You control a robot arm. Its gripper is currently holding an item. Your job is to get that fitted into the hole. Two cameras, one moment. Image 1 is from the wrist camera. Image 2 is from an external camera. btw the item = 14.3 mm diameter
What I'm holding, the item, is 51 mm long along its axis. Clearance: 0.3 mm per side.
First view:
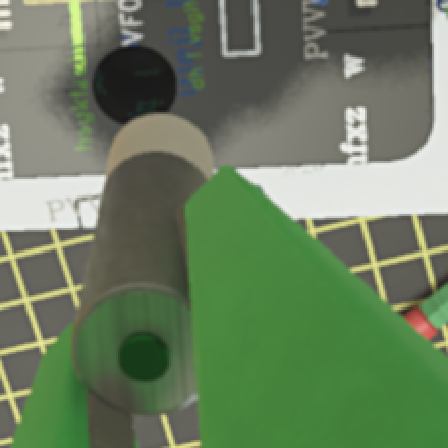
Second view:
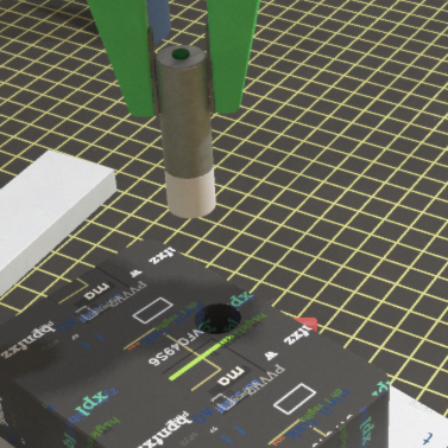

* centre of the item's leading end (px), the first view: (160, 162)
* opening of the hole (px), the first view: (134, 86)
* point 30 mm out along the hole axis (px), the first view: (123, 142)
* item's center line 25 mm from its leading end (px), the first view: (154, 240)
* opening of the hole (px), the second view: (217, 318)
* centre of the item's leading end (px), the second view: (191, 205)
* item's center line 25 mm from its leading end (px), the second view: (186, 134)
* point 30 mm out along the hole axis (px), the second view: (210, 243)
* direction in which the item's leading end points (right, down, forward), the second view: [0.00, 0.78, 0.63]
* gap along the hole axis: 42.0 mm
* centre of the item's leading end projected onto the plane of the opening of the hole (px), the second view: (202, 312)
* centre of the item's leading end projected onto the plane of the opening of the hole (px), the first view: (168, 78)
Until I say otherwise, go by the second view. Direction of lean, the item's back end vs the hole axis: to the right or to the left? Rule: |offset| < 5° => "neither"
neither
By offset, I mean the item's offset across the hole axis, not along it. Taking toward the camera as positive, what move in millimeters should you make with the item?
3.8 mm
